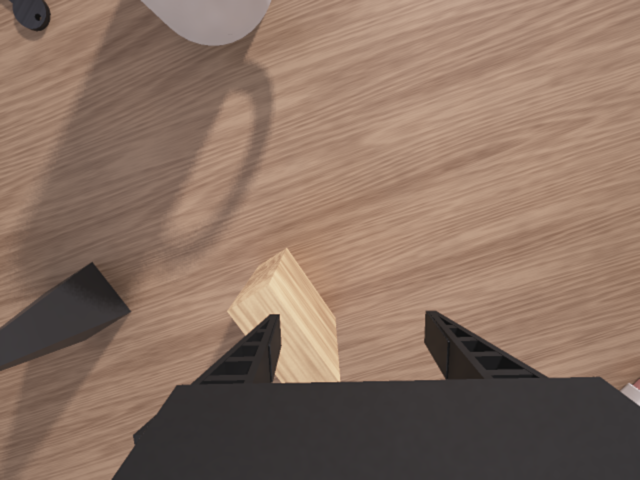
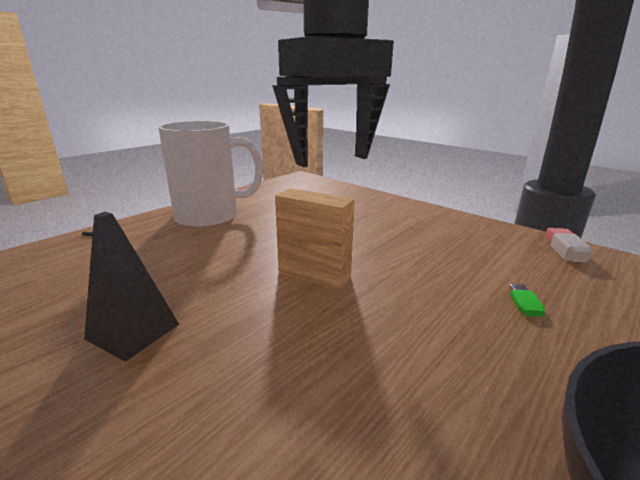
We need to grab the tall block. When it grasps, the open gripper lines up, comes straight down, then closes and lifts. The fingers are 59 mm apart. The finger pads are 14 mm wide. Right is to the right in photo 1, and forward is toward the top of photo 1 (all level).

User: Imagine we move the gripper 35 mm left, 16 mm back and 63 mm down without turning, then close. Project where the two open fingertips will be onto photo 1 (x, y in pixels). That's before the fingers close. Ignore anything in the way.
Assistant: (238, 304) and (333, 302)

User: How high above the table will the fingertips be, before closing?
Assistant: 34 mm

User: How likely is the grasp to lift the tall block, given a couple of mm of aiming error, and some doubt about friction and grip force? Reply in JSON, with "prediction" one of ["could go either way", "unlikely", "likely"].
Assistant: {"prediction": "likely"}

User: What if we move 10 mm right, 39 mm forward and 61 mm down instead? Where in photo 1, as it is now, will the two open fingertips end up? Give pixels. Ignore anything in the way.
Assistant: (310, 216) and (414, 213)

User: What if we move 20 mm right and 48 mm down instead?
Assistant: (327, 288) and (434, 286)

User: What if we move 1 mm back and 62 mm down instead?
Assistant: (294, 281) and (392, 278)

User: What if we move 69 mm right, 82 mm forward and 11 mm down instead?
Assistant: (454, 125) and (608, 120)

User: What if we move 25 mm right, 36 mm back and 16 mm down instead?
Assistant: (337, 382) and (460, 380)

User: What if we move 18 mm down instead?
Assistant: (286, 311) and (412, 308)

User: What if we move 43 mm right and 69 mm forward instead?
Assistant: (393, 156) and (556, 151)

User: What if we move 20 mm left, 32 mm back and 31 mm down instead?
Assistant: (252, 356) and (363, 354)
